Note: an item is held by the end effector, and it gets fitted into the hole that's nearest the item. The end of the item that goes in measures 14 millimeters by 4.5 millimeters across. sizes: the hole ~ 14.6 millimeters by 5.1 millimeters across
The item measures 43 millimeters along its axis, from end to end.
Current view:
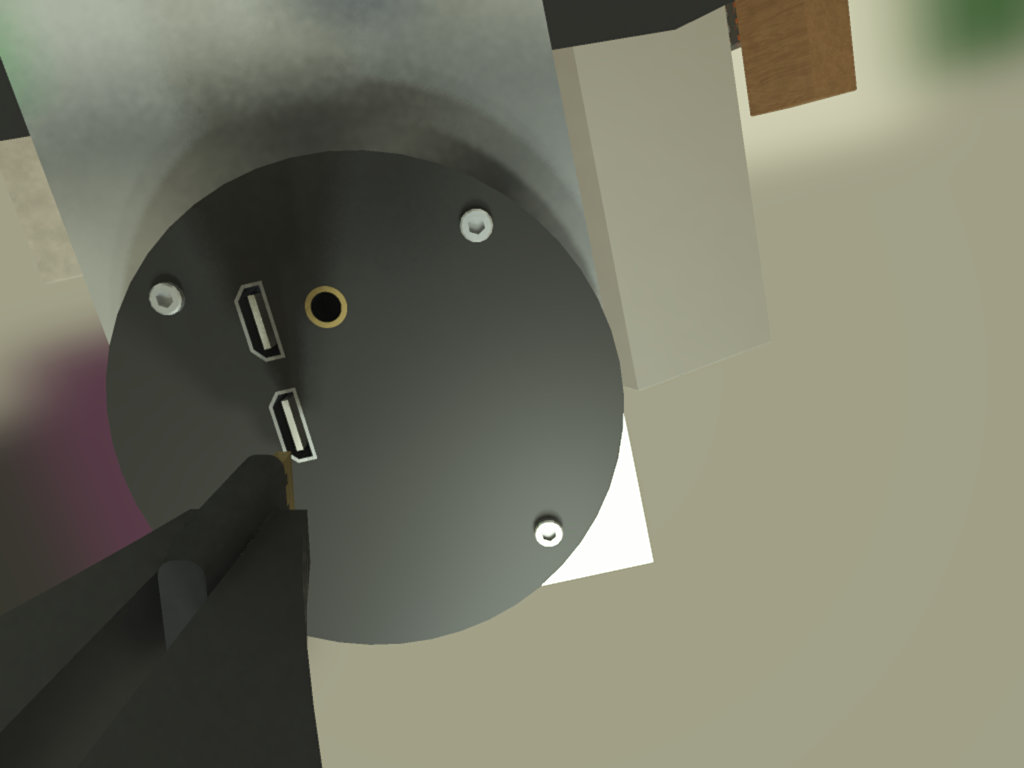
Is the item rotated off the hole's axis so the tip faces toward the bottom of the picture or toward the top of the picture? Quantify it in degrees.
0°
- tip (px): (281, 485)
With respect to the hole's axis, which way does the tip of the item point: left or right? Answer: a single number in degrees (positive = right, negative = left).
0
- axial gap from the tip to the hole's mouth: 15.5 mm
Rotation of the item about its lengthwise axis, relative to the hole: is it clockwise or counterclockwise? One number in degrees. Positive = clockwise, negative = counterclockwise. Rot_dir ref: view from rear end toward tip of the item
+14
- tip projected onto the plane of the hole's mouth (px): (303, 456)
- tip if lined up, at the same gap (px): (268, 452)
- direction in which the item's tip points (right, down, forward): [-0.01, -0.25, 0.97]
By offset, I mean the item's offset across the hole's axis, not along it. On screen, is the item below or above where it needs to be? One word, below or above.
below
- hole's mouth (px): (291, 426)
